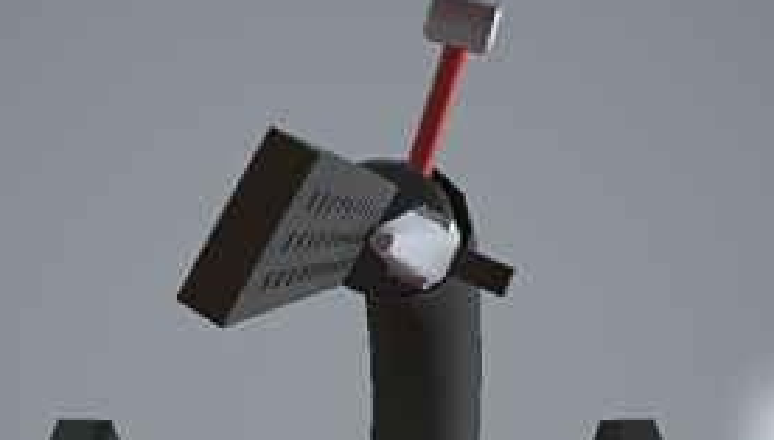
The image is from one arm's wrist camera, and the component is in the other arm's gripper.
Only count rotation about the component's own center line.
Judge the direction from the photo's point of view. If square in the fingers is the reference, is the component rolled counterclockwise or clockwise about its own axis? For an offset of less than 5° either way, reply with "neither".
clockwise
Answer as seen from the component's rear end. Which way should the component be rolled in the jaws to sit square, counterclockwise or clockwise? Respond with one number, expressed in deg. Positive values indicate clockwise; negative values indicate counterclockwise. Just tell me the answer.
9
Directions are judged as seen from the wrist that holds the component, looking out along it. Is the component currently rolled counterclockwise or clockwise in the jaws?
counterclockwise
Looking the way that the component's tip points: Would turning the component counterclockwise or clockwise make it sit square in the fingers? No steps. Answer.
clockwise
